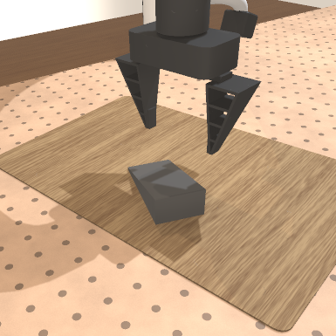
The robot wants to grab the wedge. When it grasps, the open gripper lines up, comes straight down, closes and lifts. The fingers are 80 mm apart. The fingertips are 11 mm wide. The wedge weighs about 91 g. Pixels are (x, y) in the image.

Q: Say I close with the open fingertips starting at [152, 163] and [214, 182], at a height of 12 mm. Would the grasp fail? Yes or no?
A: Yes
